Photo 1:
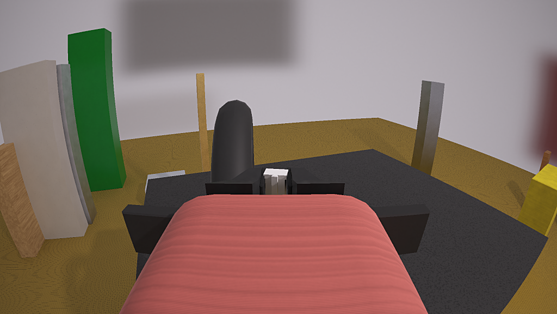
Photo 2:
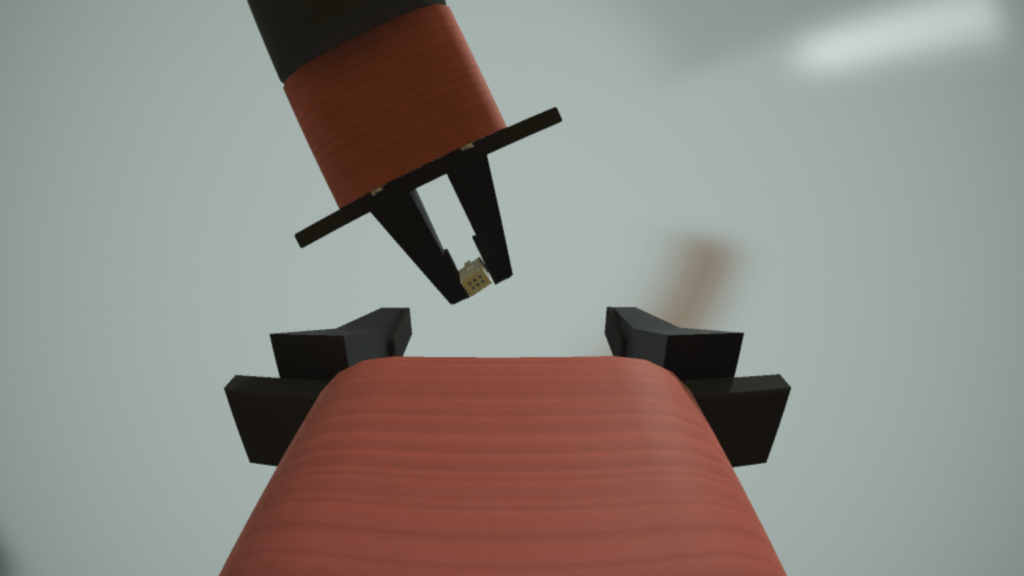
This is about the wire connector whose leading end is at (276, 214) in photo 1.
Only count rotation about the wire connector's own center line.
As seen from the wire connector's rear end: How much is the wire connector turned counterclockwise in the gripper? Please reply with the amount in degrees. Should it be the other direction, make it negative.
-8
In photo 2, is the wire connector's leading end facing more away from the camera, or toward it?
Toward
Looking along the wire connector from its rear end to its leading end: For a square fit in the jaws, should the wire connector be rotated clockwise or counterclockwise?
Counterclockwise
